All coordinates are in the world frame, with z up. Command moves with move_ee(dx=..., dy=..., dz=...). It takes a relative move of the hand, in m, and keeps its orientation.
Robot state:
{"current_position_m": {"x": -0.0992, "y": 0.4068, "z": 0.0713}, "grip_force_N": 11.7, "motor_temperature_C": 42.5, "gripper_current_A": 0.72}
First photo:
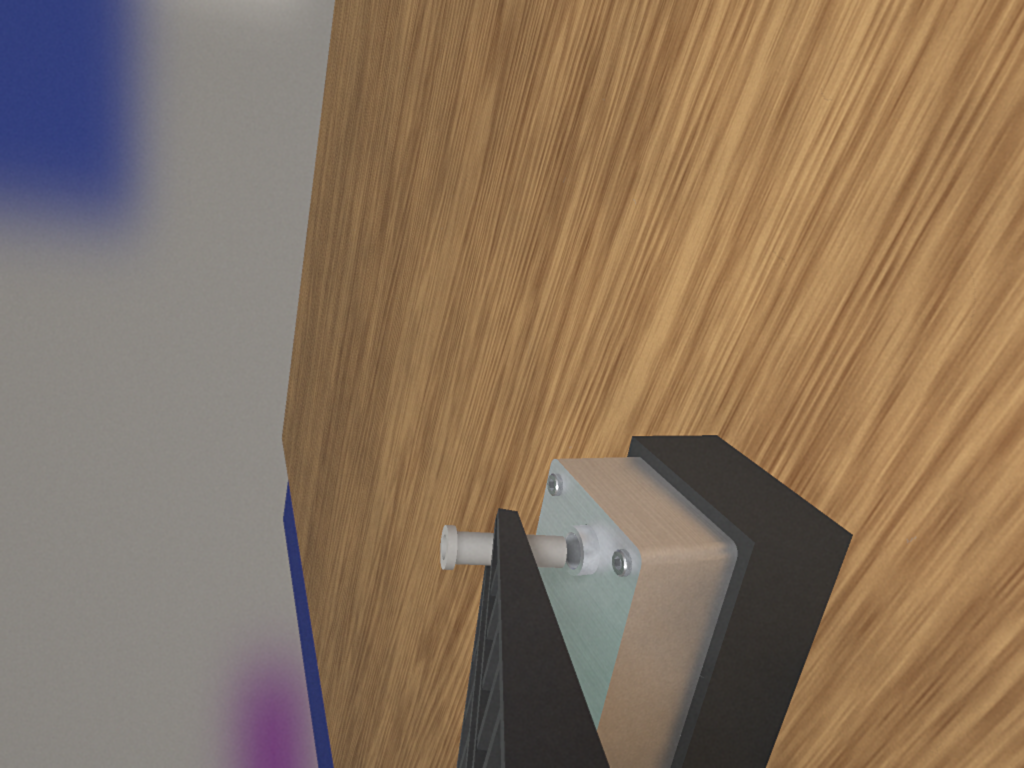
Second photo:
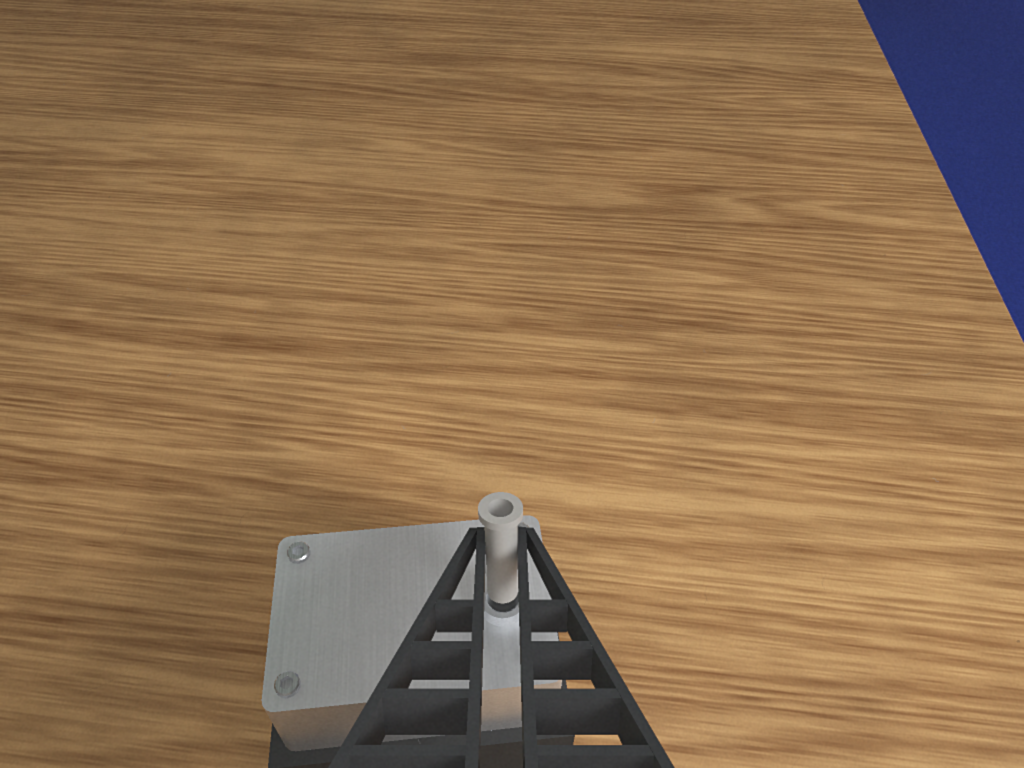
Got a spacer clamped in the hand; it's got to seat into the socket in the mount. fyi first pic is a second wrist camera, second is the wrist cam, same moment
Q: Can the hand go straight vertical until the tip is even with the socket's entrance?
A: move_ee(dx=0.0000, dy=0.0000, dz=-0.0026)
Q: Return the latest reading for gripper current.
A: 0.72 A
